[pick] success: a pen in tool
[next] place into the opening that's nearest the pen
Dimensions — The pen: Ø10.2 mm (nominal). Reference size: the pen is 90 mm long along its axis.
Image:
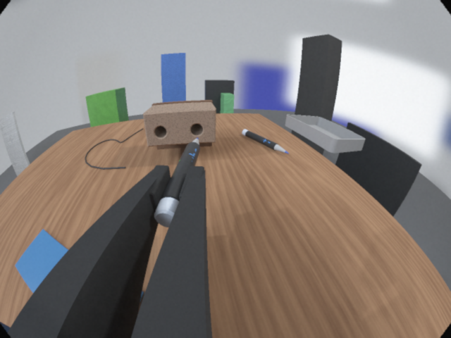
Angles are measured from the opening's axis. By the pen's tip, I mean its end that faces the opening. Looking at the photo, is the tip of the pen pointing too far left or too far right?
It's pointing too far right.
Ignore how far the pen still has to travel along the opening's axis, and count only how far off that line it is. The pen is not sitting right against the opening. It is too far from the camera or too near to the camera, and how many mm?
Too near to the camera, by 2.2 mm.
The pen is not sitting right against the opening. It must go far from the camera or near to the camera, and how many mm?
Far from the camera, by 2.2 mm.
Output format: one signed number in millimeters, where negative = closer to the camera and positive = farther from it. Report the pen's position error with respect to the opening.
-2.2
